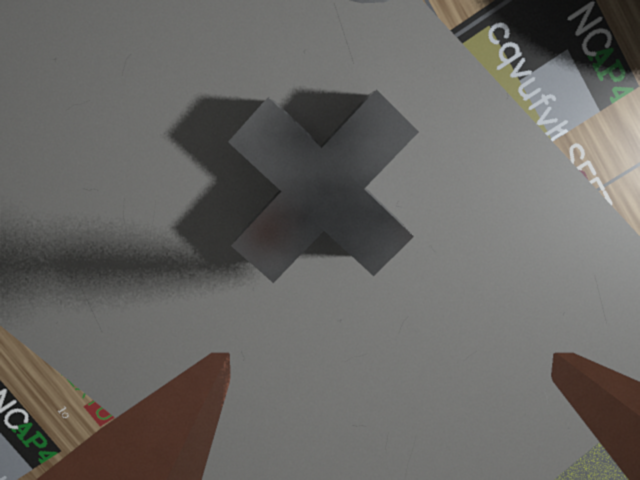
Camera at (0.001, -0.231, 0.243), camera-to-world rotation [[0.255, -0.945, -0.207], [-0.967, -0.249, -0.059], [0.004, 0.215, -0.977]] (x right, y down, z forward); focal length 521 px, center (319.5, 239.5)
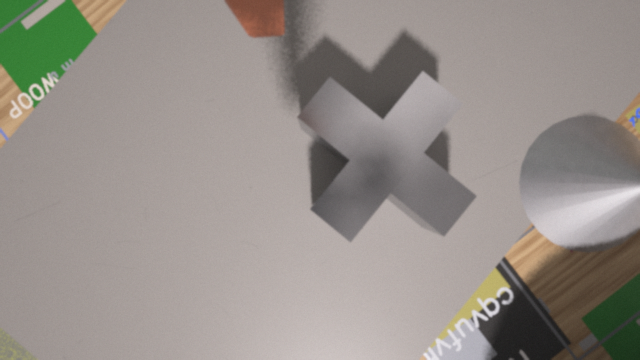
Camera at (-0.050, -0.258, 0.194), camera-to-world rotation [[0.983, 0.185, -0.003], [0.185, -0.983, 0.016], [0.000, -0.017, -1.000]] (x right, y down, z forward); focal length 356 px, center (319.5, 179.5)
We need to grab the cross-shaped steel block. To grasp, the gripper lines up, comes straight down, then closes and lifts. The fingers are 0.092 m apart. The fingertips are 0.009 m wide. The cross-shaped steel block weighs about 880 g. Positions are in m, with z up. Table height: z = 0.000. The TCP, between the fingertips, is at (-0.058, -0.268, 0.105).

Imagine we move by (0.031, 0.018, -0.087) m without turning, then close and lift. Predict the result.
It's held firmly, and lifts cleanly.

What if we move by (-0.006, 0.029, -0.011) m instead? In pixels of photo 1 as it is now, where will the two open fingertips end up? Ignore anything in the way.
(138, 345) and (439, 345)

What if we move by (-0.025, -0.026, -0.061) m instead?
(303, 368) and (525, 368)

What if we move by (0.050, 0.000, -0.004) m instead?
(272, 194) and (610, 195)

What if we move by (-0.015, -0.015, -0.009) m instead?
(272, 406) and (569, 406)

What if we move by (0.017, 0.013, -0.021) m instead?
(212, 276) and (503, 276)

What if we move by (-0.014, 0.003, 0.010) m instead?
(204, 423) and (541, 423)

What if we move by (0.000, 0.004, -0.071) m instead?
(249, 286) and (469, 286)
